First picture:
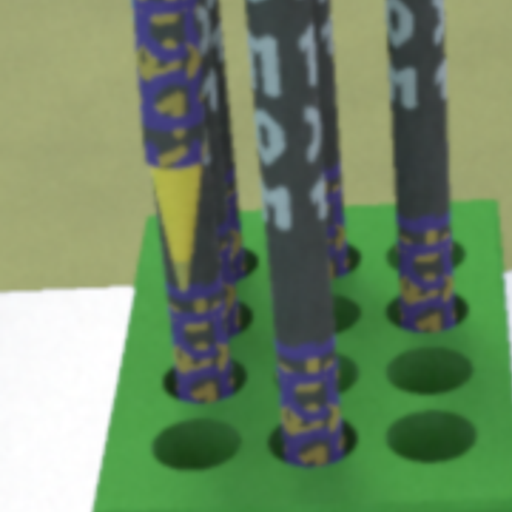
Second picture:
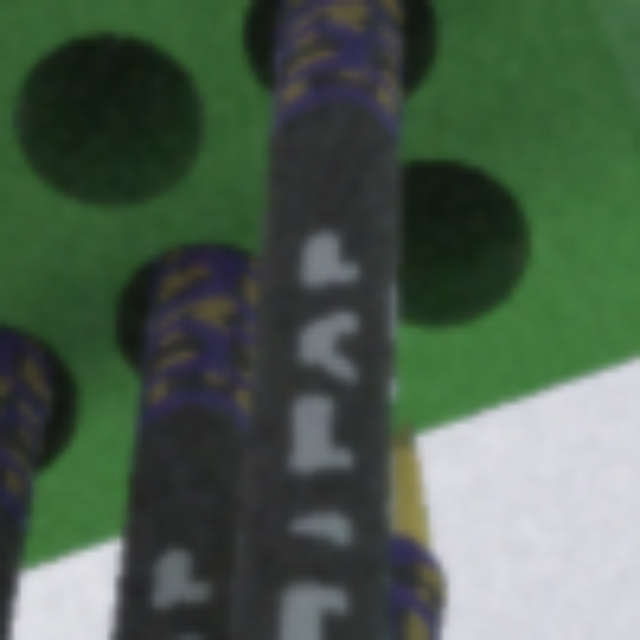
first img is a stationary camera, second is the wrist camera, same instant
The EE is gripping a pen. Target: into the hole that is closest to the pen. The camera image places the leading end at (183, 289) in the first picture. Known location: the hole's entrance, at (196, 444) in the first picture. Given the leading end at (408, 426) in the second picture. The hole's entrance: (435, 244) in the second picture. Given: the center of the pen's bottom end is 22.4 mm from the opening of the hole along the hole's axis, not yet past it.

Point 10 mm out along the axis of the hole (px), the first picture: (188, 379)
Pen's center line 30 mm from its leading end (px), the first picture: (168, 58)
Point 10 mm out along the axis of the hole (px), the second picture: (434, 322)
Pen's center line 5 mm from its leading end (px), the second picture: (400, 470)
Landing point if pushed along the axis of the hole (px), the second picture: (411, 244)
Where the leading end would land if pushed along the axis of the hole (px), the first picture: (201, 438)
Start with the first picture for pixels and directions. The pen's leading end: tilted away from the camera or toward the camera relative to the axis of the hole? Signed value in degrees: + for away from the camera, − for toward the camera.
-3.9
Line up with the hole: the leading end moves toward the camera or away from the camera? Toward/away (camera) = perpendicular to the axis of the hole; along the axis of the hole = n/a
Toward
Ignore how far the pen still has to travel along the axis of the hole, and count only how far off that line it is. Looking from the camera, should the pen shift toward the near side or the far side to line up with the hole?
Near side
